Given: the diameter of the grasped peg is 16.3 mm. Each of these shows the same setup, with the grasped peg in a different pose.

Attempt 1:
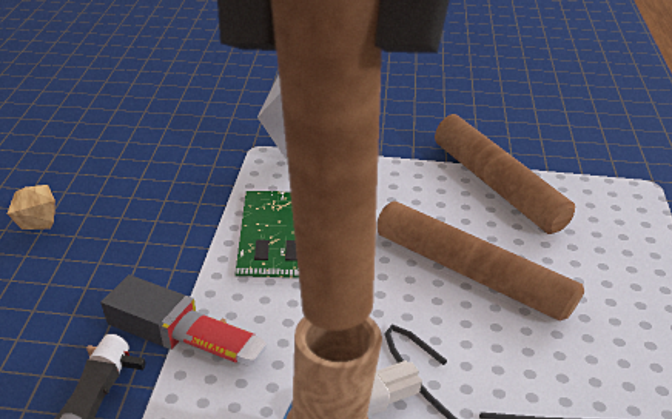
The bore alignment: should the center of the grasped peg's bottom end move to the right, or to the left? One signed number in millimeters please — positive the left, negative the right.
-0.8

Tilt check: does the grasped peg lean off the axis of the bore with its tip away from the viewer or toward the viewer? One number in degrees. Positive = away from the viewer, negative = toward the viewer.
+2

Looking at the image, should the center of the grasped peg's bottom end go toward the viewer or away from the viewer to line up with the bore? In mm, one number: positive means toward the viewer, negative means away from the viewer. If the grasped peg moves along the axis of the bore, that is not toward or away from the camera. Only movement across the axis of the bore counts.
-6.0
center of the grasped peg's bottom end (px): (337, 311)
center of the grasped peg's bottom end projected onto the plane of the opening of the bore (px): (333, 352)

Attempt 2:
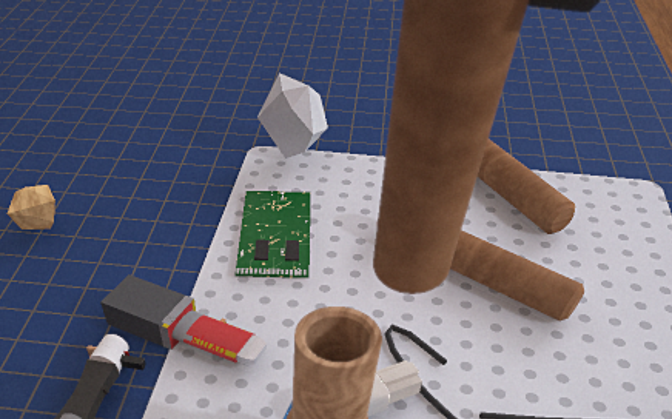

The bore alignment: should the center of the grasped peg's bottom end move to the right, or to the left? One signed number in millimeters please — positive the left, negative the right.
+13.9

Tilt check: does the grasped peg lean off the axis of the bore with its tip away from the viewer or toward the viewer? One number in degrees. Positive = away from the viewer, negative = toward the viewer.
+12

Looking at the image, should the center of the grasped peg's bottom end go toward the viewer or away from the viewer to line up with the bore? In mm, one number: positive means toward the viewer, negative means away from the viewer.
-1.7
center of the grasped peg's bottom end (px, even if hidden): (409, 269)
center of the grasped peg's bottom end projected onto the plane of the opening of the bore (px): (392, 347)

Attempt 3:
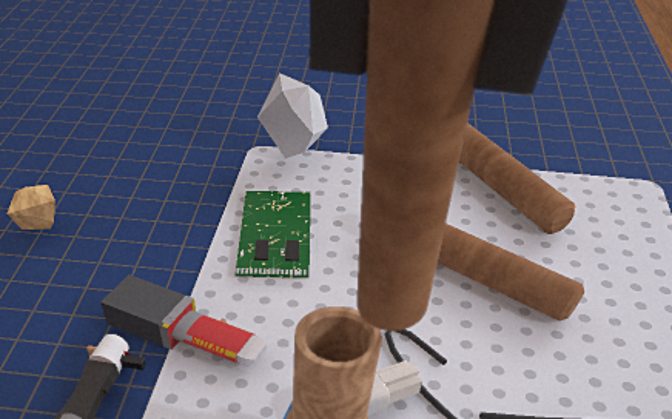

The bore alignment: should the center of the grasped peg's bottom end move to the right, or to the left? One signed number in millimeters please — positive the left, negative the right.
+11.7

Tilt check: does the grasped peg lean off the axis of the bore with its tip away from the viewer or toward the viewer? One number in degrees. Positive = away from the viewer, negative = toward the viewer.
+11

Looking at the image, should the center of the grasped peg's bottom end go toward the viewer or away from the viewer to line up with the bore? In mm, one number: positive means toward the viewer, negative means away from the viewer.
-1.5
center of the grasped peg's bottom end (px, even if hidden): (391, 307)
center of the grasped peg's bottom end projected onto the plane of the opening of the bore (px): (383, 345)

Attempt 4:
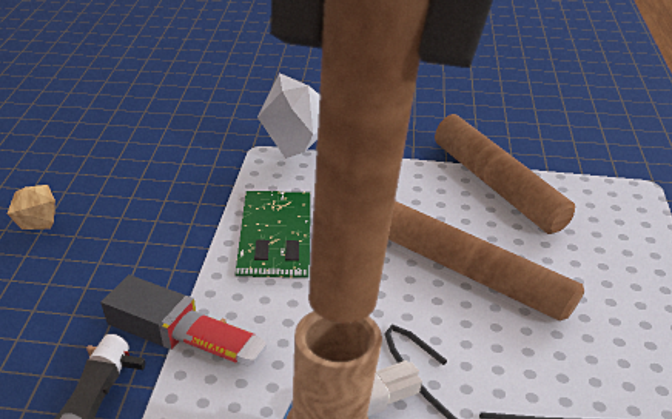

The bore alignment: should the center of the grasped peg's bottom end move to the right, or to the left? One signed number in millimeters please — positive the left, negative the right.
0.0

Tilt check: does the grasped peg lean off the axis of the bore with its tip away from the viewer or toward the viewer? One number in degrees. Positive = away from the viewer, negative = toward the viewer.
0

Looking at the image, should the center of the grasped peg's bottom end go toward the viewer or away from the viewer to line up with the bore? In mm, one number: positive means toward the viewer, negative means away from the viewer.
0.0
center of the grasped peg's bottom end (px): (341, 305)
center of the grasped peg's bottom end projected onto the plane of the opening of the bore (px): (338, 335)

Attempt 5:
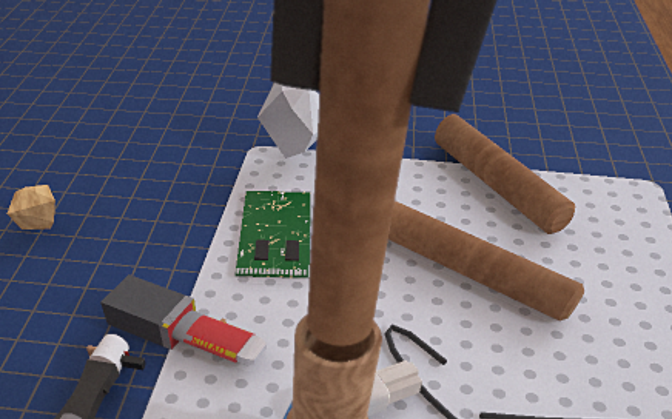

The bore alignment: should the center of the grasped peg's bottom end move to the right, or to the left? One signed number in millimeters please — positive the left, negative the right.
0.0

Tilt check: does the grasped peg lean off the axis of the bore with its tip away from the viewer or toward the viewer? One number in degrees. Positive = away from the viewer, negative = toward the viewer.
0

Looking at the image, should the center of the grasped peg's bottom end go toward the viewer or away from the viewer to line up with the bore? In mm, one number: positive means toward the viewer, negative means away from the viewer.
-0.3
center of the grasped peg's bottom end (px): (339, 328)
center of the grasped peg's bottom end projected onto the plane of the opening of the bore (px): (338, 336)
